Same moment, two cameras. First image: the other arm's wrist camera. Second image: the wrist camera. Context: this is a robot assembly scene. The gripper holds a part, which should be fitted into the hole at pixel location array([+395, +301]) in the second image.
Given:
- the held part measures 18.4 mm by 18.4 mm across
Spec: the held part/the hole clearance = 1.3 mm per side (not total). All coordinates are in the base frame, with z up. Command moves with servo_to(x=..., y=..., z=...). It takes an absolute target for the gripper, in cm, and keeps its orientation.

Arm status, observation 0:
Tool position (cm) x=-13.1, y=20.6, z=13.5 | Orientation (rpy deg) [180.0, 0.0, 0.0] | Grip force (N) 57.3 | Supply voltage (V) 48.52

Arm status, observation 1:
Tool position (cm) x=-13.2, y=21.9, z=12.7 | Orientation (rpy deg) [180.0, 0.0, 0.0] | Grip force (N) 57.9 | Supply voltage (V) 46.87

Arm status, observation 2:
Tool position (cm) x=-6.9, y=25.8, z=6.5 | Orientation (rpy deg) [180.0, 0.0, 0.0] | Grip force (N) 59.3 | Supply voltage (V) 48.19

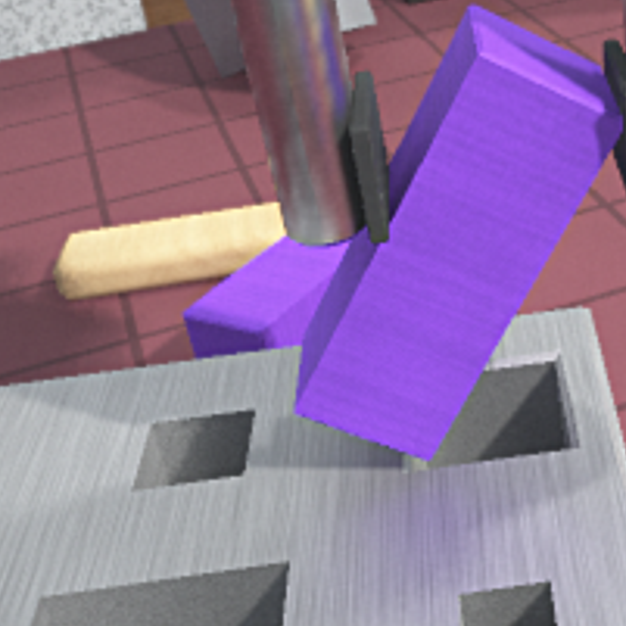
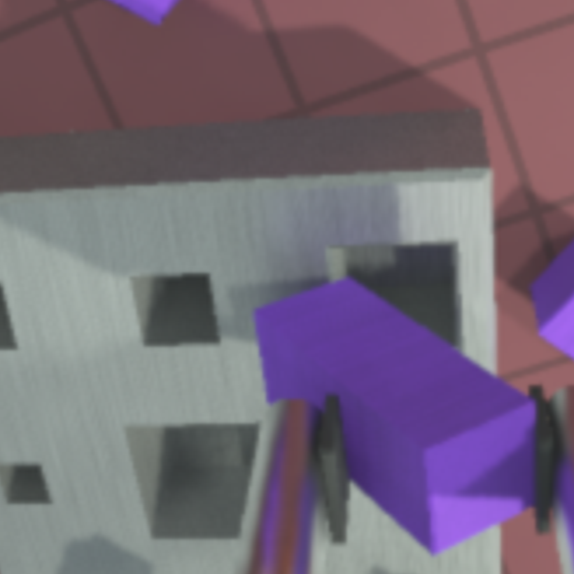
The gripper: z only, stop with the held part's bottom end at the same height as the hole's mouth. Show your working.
Now at x=-6.9, y=25.8, z=6.5
Move by x=0.0, y=0.0, z=-0.6
x: -6.9 + 0.0 = -6.9
y: 25.8 + 0.0 = 25.8
z: 6.5 - 0.6 = 5.9
So: servo_to(x=-6.9, y=25.8, z=5.9)
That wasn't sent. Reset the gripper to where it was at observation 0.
servo_to(x=-13.1, y=20.6, z=13.5)
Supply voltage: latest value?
48.19 V
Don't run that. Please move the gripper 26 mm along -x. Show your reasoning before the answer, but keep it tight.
Now at x=-6.9, y=25.8, z=6.5
Move by x=-2.6, y=0.0, z=0.0
x: -6.9 - 2.6 = -9.5
y: 25.8 + 0.0 = 25.8
z: 6.5 + 0.0 = 6.5
So: servo_to(x=-9.5, y=25.8, z=6.5)
